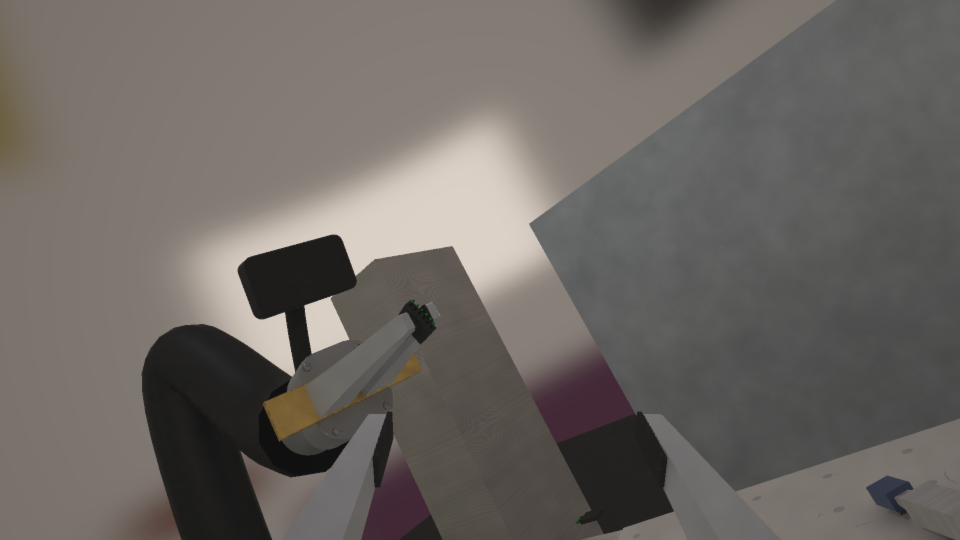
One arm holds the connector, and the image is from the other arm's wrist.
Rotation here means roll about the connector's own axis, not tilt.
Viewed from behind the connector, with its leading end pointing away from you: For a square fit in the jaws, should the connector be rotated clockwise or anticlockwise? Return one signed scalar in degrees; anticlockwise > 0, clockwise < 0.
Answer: 15

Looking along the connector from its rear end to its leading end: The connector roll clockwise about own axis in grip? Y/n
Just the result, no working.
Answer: Yes

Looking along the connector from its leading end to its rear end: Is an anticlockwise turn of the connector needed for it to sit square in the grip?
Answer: No

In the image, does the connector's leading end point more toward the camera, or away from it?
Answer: Toward

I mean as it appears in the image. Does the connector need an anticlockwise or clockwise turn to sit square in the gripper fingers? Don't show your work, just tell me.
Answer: Clockwise
